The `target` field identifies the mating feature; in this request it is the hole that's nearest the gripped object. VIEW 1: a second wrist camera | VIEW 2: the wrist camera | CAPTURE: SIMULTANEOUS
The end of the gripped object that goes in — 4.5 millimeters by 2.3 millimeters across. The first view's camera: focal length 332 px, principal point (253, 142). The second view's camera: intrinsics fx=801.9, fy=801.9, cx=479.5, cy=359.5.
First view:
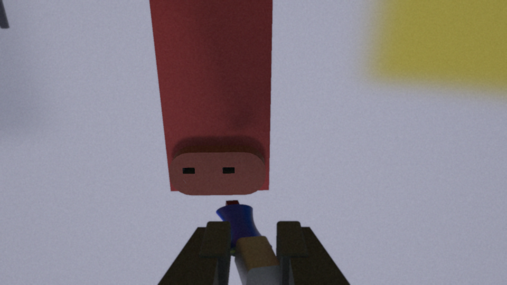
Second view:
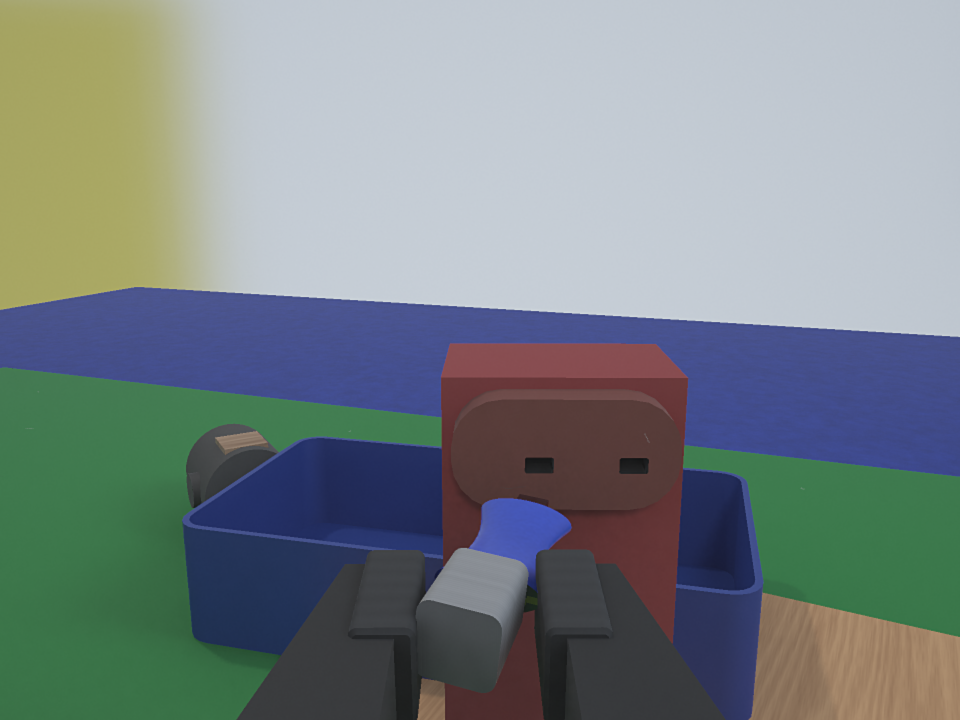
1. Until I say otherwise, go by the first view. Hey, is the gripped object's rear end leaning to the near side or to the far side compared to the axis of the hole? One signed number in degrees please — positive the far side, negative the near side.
-2
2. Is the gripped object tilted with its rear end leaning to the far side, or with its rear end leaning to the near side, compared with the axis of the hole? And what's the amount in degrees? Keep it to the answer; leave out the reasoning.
Near side, 2°
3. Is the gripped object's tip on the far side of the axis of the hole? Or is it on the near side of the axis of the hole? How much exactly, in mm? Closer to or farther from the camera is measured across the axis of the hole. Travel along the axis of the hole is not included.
Far side, 1.8 mm
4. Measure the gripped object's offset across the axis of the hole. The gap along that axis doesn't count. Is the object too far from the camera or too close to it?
Too far from the camera, by 1.8 mm.
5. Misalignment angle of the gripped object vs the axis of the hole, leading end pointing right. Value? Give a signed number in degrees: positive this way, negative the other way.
-15
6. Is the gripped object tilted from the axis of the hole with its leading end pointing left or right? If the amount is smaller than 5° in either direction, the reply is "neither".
Left
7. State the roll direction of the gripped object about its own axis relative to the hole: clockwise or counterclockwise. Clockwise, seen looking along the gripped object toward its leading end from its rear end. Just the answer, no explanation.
Clockwise
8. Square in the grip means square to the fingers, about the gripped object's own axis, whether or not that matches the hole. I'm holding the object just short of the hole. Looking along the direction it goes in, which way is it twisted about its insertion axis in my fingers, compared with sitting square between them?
Clockwise
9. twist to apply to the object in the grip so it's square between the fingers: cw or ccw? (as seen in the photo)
ccw
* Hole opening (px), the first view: (228, 170)
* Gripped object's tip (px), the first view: (231, 202)
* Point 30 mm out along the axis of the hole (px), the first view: (224, 211)
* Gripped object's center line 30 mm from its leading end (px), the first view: (254, 258)
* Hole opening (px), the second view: (539, 465)
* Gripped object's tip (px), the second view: (533, 503)
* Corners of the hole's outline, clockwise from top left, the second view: (524, 457), (553, 457), (553, 473), (524, 473)
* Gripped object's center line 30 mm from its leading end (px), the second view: (478, 604)
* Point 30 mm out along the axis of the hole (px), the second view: (550, 540)
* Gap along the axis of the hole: 21.7 mm
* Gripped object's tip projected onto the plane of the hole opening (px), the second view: (527, 454)
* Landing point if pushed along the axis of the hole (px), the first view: (233, 174)
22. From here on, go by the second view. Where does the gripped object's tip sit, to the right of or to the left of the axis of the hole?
Left
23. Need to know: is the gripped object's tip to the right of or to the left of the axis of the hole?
Left
